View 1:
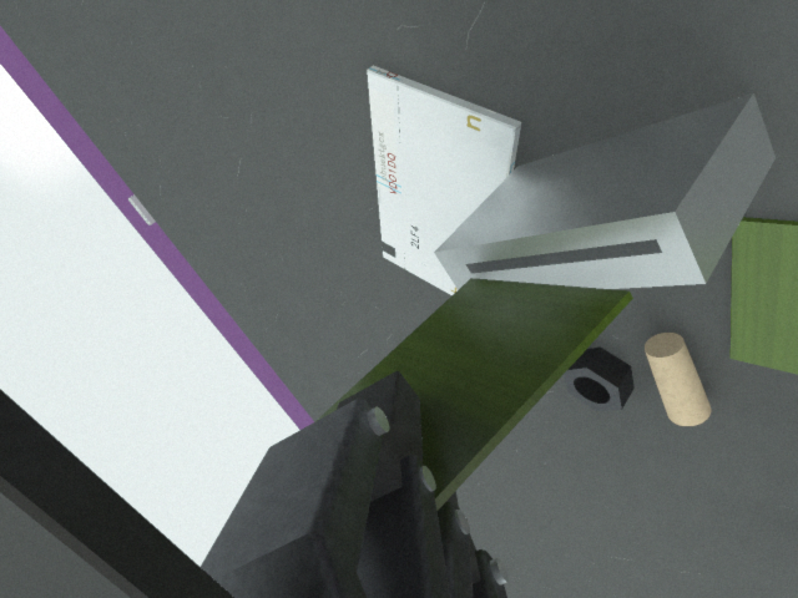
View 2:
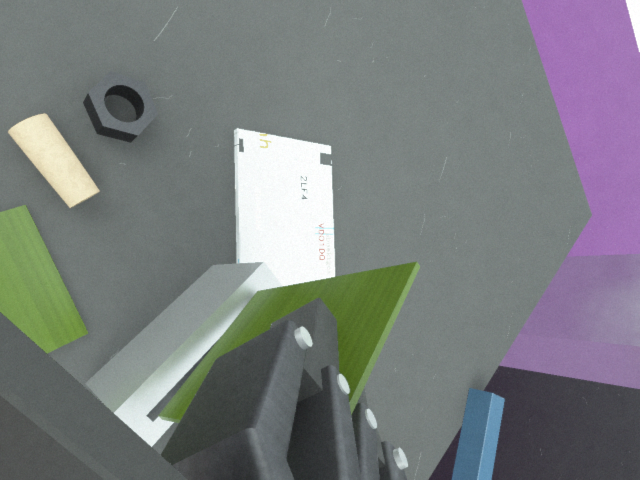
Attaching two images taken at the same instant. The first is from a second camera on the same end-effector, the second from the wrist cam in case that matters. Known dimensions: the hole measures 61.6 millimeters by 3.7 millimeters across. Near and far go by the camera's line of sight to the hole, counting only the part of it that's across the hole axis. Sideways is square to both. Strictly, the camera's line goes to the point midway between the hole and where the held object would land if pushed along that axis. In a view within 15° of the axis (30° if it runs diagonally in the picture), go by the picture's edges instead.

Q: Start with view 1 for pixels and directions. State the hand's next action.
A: Tilt the gripped component's back end 6° to the right and 9° nearer to the camera, pivoting on its leading end. Shift the gripped component 0.2 cm to the left and 0.2 cm nearer to the camera. Then guide it straight in.
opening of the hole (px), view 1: (547, 259)
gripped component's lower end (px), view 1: (537, 285)
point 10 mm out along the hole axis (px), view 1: (528, 282)
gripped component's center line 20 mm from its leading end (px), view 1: (487, 335)
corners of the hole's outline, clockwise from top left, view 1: (465, 264), (656, 239), (662, 252), (471, 273)
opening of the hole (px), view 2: (211, 352)
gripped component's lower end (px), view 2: (215, 347)
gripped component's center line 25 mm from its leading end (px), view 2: (255, 346)
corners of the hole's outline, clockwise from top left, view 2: (260, 294), (265, 300), (153, 422), (146, 415)
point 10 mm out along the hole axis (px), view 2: (222, 356)
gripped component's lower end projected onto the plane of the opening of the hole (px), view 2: (207, 345)
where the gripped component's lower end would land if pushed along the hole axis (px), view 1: (550, 269)
